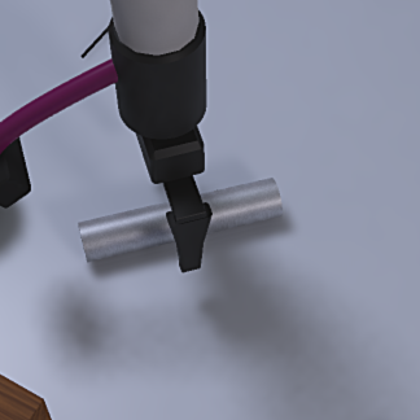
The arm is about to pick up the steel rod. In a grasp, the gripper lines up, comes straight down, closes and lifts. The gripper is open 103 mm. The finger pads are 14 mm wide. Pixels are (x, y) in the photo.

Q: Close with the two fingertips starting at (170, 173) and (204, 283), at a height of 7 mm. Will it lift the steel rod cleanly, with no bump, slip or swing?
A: Yes.
